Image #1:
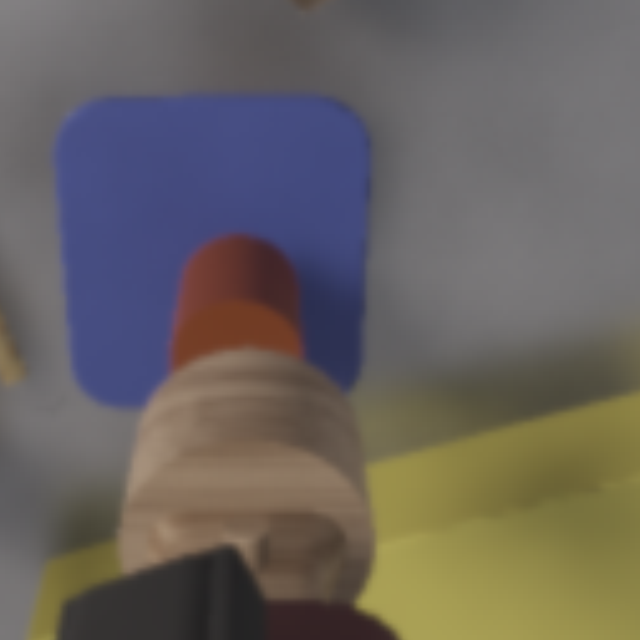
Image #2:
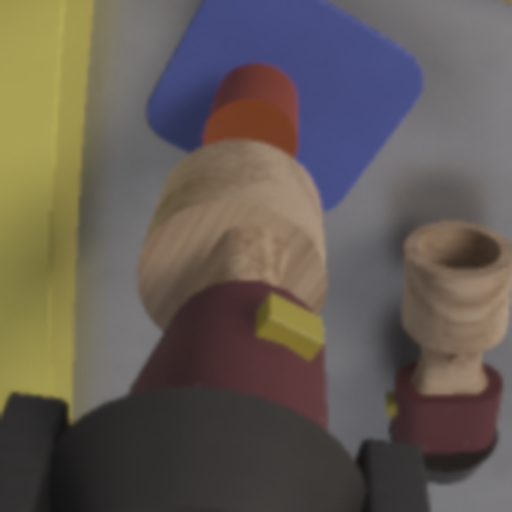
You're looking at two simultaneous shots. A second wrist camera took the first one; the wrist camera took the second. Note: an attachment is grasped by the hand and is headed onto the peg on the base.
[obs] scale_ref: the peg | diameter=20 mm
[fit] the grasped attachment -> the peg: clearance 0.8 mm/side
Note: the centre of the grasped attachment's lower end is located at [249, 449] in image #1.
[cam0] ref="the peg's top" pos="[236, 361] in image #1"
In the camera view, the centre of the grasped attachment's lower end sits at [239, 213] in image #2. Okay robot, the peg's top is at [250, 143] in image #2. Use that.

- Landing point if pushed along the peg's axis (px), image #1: [251, 356]
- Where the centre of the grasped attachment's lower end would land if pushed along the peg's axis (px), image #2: [248, 153]
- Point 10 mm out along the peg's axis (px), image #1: [234, 392]

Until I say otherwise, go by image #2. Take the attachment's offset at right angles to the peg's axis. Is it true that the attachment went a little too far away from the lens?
Yes

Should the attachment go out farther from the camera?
No
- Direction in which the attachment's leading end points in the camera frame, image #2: [0.06, -0.70, 0.71]
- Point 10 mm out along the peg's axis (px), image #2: [247, 161]
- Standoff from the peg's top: 28.0 mm
